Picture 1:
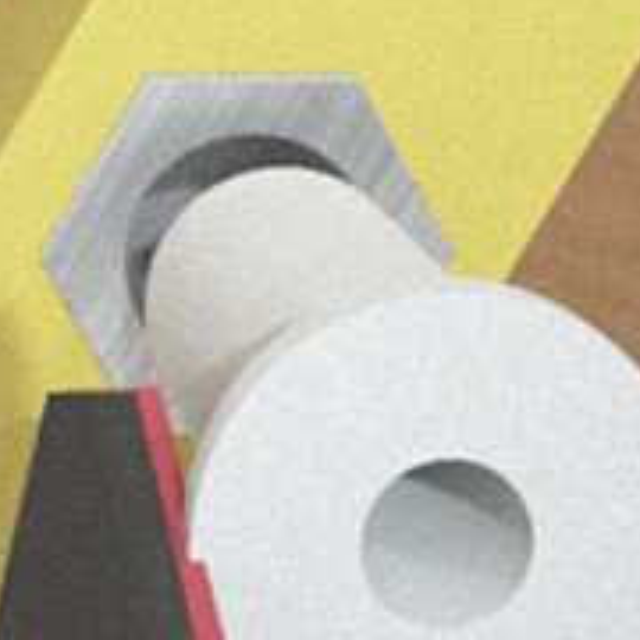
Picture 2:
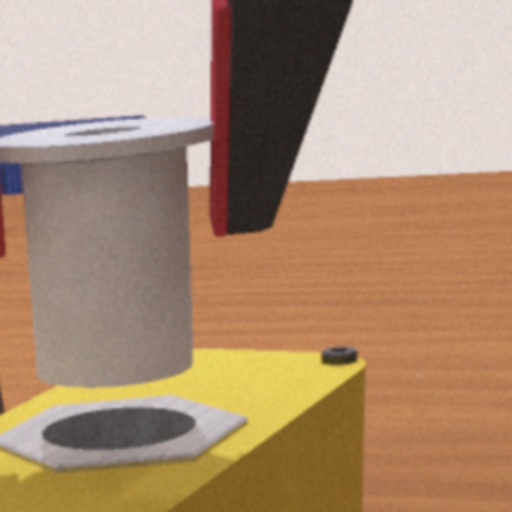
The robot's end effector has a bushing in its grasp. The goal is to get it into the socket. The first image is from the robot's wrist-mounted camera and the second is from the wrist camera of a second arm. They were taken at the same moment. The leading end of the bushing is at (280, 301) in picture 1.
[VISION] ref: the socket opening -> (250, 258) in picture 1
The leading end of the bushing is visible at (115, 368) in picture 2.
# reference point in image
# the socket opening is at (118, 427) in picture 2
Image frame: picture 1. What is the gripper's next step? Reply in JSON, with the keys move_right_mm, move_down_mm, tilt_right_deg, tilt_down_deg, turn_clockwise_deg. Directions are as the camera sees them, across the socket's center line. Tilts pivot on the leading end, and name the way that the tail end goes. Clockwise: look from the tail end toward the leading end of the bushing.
{"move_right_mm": 0.0, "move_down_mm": 0.0, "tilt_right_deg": 0, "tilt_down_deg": 0, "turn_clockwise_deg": 0}
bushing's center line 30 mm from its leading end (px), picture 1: (427, 515)
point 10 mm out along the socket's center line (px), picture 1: (283, 307)
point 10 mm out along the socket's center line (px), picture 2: (114, 361)
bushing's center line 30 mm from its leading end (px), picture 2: (103, 153)
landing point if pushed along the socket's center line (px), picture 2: (118, 427)
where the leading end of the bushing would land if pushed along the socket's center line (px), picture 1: (250, 258)
